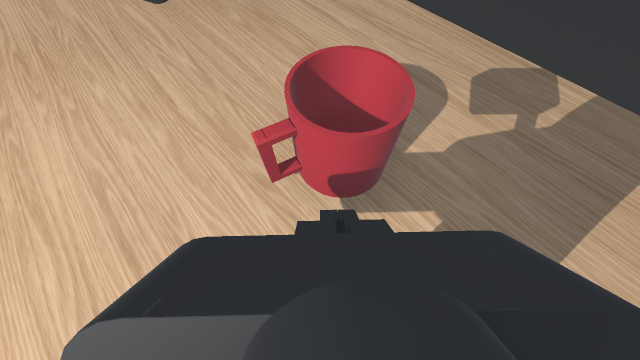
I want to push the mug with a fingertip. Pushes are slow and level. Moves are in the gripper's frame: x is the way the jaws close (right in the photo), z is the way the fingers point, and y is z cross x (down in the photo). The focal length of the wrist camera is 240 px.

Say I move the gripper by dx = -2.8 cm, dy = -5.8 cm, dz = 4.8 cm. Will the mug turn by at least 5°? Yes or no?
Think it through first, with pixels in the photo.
The push goes from (337, 226) to (295, 130).
In the photo, it goes mostly up.
The center of mass is at (337, 136). Projected to the push's height, it's at (338, 122).
The push's line passes left of the center of mass.
Pushing up, left of the center of mass, turns it clockwise.
Answer: Yes

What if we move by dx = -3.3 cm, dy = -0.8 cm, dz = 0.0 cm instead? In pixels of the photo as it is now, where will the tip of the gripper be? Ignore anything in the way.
(283, 214)

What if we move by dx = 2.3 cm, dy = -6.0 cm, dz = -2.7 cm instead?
(392, 123)

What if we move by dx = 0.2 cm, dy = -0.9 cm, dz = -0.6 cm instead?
(341, 215)

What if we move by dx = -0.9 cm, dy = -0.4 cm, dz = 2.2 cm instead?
(321, 209)

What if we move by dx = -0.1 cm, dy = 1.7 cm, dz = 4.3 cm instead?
(331, 225)

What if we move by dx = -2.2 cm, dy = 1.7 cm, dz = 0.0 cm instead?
(302, 252)

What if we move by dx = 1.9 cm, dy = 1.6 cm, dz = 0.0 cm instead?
(368, 249)

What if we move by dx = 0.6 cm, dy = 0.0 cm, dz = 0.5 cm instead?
(346, 223)
